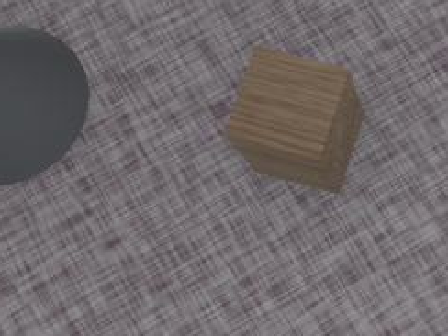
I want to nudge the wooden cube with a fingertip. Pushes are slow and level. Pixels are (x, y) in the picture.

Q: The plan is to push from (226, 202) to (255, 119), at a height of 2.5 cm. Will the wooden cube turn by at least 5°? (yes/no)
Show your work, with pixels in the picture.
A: In the picture, it goes mostly up.
The center of mass is at (299, 124). Projected to the push's height, it's at (295, 117).
The push's line passes left of the center of mass.
Pushing up, left of the center of mass, turns it clockwise.
Answer: yes
